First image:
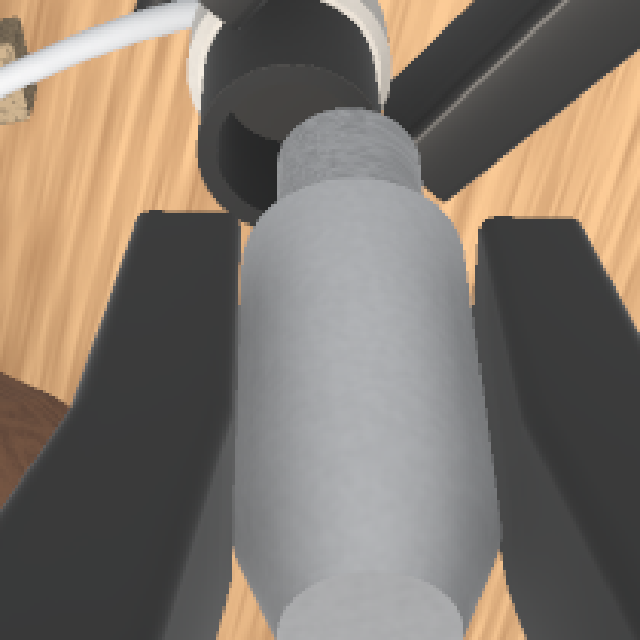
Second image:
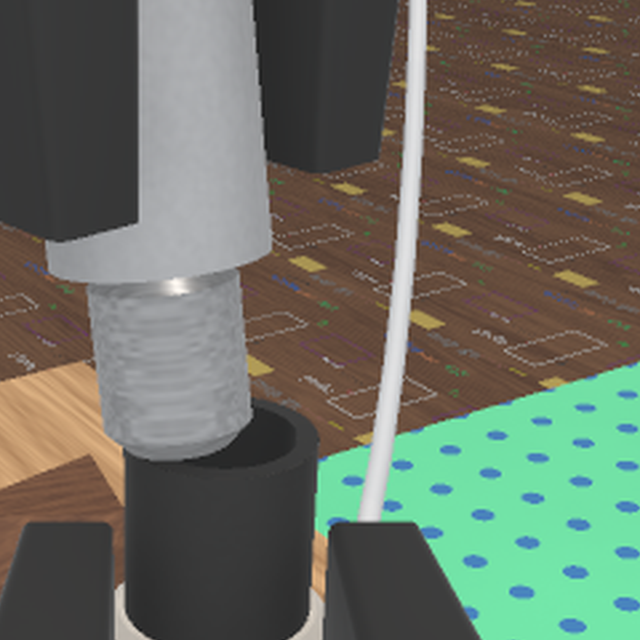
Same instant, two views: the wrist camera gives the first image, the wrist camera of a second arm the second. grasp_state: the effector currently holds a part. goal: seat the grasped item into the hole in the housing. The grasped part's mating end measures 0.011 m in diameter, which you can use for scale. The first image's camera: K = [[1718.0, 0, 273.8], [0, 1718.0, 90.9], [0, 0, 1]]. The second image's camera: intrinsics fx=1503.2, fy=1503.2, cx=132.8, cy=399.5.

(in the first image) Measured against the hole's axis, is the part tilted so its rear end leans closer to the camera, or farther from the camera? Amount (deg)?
9.8 deg farther

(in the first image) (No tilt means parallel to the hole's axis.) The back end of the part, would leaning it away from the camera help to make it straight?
No

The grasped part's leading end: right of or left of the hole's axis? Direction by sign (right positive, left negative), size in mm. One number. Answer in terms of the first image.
4.4

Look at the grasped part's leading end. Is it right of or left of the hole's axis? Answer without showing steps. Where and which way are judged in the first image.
Right

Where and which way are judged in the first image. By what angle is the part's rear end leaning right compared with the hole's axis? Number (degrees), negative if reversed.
-1.0

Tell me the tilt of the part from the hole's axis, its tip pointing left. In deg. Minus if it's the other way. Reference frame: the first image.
-1.0
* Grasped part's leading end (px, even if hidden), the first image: (347, 153)
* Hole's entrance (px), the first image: (291, 150)
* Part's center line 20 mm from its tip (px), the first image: (356, 323)
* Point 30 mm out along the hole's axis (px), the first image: (295, 357)
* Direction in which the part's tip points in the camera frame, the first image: [0.01, -0.55, 0.84]
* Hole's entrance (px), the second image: (221, 434)
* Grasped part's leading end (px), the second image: (179, 442)
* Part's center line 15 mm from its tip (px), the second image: (158, 242)
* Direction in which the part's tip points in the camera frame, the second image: [0.11, 0.95, 0.29]
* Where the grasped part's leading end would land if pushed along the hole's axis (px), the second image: (179, 452)
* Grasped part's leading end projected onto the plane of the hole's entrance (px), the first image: (347, 149)
